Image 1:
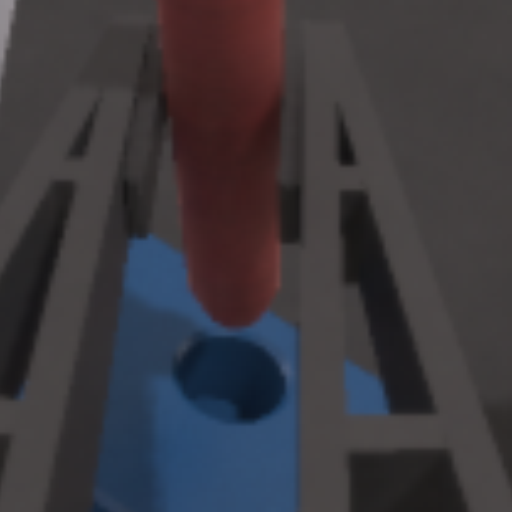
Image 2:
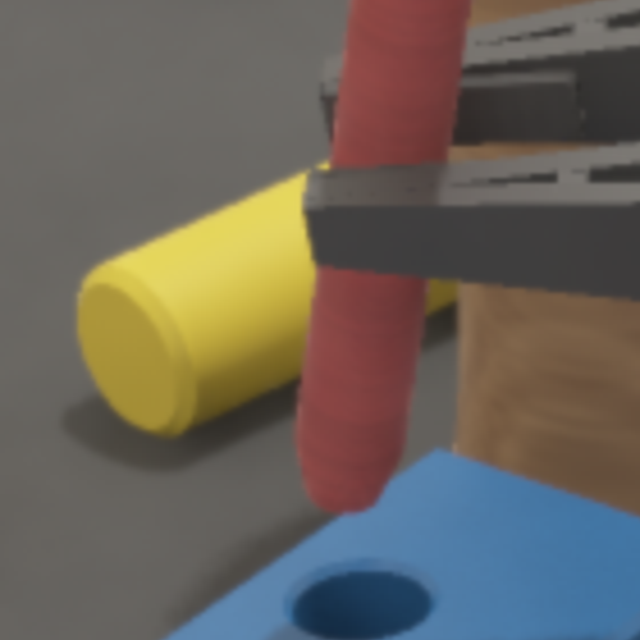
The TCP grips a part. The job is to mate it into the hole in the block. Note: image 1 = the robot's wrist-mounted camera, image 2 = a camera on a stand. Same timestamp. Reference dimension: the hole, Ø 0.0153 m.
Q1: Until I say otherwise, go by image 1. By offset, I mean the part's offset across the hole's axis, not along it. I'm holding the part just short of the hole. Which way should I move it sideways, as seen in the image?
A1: Right.
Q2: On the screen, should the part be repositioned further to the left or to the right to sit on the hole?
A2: It should be repositioned further to the right.
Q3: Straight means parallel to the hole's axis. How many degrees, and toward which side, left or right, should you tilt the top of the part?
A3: 9 degrees, right
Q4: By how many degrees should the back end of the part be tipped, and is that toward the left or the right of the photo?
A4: 9°, toward the right.
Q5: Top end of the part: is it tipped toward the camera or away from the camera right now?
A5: toward
